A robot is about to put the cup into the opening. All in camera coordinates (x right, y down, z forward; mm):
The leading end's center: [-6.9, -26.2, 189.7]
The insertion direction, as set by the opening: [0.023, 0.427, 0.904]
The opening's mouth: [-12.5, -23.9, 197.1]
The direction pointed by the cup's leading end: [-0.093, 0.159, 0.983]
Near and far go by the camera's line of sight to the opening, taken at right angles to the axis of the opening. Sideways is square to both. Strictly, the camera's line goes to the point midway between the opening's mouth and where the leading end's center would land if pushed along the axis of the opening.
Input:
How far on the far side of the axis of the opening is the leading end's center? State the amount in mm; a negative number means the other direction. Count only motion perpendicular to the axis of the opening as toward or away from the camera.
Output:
-2
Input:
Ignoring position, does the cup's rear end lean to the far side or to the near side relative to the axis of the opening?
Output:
Near side
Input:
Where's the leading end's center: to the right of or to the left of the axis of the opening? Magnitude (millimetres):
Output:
6 mm right
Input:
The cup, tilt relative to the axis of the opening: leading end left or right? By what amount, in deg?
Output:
5 degrees left
